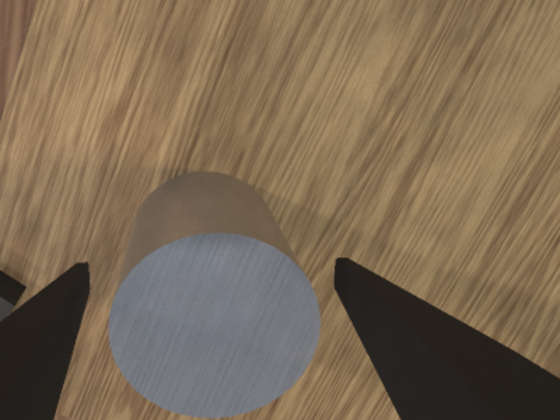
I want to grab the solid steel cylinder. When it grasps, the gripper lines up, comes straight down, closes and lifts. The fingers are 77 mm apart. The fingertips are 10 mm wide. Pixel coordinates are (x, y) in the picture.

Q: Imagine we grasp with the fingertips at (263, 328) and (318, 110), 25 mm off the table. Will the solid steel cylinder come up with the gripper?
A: No.
